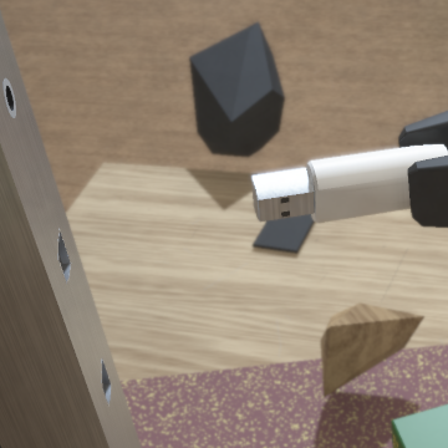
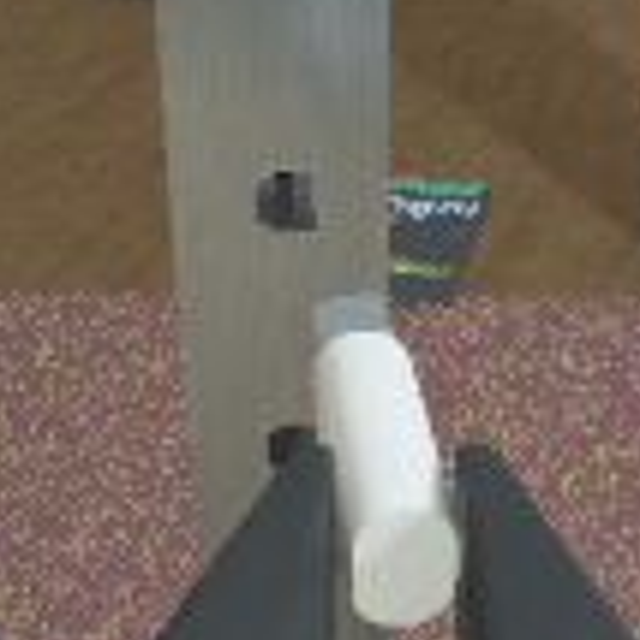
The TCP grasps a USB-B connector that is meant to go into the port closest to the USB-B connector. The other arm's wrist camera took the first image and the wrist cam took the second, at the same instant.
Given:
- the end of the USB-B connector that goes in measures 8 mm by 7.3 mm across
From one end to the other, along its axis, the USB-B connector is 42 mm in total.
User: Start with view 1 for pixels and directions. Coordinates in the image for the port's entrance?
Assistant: [63, 258]
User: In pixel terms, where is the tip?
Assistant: [255, 201]
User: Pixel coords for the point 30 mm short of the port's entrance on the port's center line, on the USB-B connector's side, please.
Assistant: [213, 235]
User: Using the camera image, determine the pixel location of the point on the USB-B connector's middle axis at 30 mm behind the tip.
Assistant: [392, 180]
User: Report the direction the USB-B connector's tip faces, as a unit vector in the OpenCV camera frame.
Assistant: [-0.96, 0.16, -0.22]
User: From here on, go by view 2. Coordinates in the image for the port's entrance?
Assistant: [284, 202]
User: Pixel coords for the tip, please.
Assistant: [346, 327]
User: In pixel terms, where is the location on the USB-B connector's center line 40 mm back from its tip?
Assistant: [401, 556]
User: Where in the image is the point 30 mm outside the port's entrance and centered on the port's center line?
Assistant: [287, 309]
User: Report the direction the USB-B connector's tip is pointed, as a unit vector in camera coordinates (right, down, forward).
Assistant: [-0.14, -0.59, 0.79]
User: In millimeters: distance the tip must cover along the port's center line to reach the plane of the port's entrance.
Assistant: 39 mm
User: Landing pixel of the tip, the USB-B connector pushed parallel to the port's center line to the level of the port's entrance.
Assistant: [333, 183]
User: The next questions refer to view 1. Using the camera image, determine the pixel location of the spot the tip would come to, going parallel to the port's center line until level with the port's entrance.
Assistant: [62, 231]
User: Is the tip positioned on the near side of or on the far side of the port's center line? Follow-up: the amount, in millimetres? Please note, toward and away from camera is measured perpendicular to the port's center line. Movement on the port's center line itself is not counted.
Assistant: Far side, 3 mm
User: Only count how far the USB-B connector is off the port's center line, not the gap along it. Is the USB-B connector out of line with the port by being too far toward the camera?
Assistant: No
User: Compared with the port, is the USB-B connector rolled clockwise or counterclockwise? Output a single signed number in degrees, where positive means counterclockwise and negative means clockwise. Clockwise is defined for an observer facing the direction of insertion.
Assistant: 0.0
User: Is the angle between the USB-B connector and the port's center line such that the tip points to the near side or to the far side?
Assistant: Near side
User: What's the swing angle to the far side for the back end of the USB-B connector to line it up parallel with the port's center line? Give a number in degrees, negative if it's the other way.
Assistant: -5.6
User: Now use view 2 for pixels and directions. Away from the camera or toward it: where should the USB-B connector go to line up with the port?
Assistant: Away from it
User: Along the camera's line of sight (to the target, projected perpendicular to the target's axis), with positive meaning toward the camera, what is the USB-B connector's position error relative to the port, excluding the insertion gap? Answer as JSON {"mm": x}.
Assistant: {"mm": 2}
